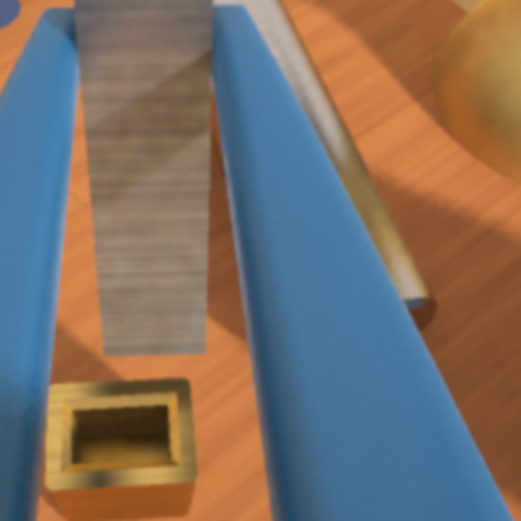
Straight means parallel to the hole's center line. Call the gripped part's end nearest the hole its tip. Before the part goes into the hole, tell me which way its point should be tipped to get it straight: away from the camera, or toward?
Away
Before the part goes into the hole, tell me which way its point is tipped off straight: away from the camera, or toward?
Toward
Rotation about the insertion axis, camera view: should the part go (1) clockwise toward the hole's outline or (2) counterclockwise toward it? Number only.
2
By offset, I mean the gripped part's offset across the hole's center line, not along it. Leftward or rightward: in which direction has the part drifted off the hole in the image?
Rightward
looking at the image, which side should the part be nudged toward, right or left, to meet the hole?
left
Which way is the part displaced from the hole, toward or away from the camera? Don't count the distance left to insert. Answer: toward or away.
away
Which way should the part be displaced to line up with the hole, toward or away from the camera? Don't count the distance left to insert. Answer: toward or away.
toward
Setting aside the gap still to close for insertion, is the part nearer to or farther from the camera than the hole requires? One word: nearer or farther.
farther
